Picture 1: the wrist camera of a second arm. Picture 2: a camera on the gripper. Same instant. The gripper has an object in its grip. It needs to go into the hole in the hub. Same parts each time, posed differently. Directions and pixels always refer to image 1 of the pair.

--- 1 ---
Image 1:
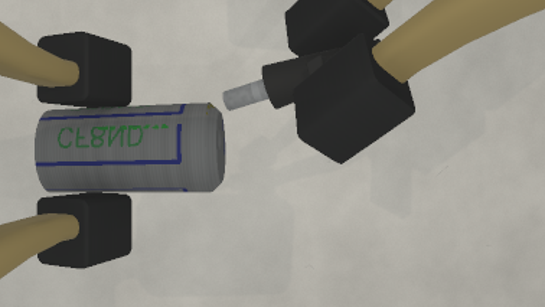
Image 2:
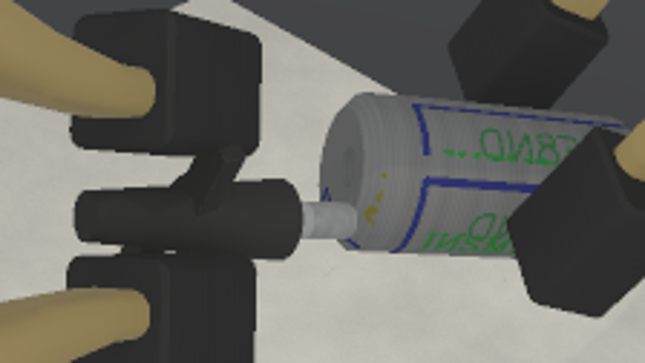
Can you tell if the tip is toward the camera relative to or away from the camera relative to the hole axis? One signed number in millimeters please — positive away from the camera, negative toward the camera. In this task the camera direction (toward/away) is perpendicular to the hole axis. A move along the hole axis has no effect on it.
+1.1

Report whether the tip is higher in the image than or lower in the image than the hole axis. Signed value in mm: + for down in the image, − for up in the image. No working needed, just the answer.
-6.4

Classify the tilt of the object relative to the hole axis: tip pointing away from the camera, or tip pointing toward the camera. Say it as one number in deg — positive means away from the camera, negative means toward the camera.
+12

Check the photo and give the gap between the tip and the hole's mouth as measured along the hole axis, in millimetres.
1.3

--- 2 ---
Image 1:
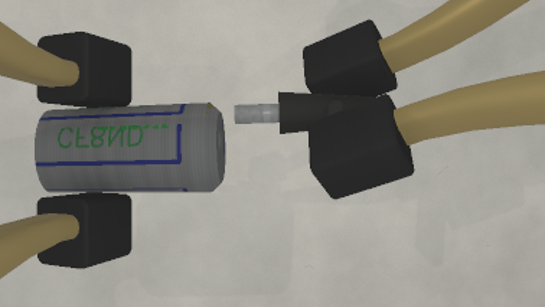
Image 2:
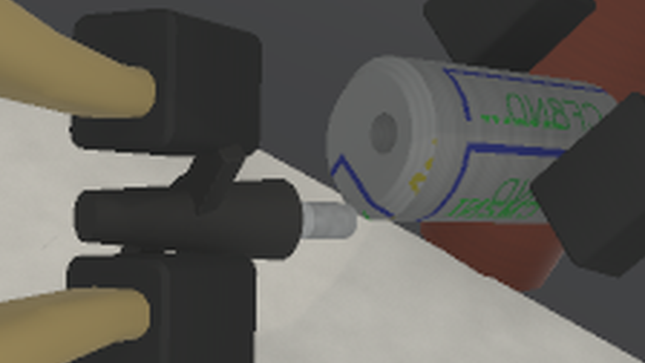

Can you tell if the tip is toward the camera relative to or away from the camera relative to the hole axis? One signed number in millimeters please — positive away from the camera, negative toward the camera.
+7.8

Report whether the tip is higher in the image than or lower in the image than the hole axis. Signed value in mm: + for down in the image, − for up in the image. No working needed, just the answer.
-4.2

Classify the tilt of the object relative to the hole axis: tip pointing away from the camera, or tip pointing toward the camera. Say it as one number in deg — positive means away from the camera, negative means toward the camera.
0

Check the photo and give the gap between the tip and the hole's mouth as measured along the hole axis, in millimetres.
2.1

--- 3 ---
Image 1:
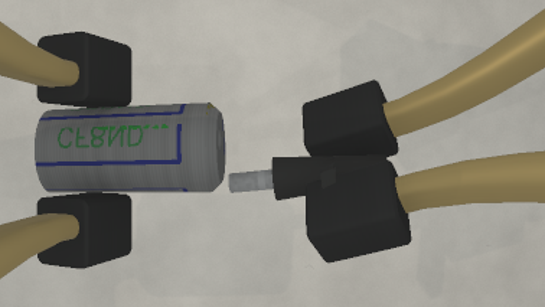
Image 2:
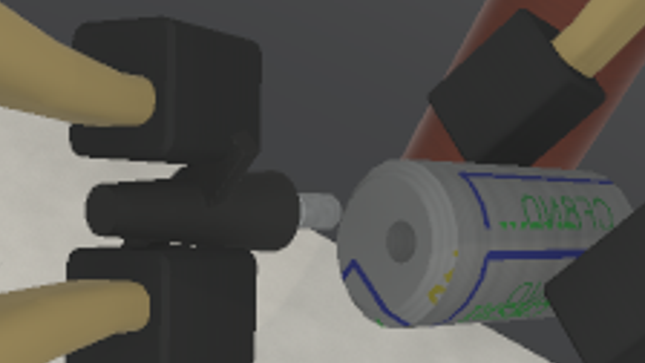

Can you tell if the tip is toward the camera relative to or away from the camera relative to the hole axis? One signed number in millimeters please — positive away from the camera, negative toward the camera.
+5.3

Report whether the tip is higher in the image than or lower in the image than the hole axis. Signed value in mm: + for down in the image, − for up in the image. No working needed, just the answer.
+7.8

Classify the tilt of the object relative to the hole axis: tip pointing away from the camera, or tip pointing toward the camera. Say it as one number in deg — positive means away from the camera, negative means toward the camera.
+5

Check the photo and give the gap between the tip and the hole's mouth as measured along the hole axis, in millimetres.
1.1

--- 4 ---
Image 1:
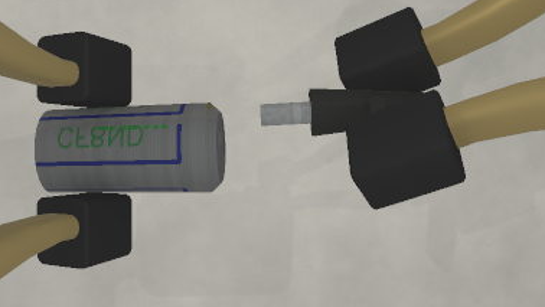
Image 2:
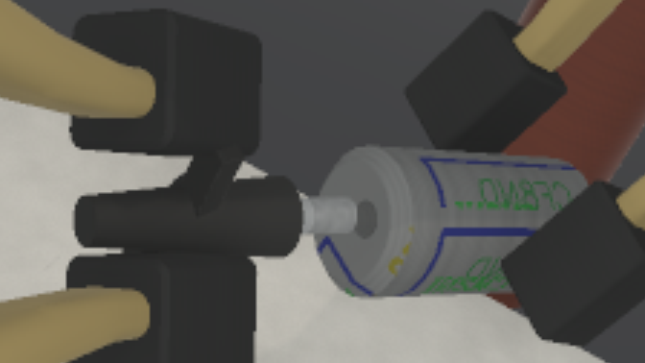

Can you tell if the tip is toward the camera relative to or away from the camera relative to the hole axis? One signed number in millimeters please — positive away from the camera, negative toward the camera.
-4.8

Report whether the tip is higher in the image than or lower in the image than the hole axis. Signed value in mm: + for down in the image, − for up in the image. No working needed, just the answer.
-3.7

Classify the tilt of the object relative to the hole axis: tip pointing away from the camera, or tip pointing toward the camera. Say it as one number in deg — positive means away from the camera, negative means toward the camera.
-1

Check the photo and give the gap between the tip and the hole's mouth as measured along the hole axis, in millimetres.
7.4

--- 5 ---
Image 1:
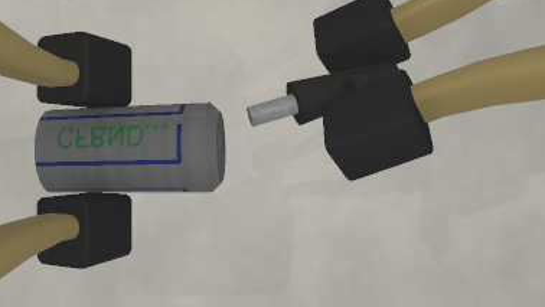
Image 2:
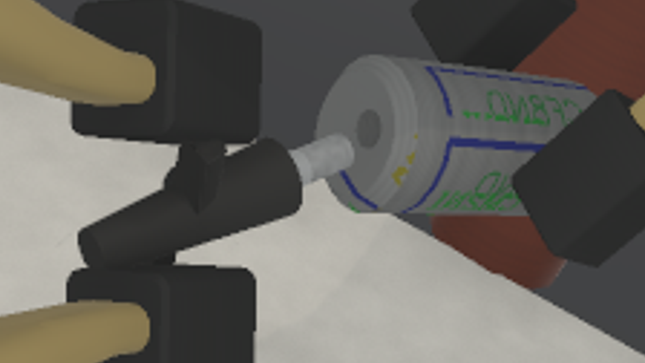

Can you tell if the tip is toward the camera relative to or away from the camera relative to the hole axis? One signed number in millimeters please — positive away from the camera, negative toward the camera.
-0.3

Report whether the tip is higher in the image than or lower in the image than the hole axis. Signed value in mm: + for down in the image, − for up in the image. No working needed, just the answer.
-3.6

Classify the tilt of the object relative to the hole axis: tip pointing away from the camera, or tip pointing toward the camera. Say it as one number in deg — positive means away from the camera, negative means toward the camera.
-14

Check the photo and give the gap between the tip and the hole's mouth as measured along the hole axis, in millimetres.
5.4
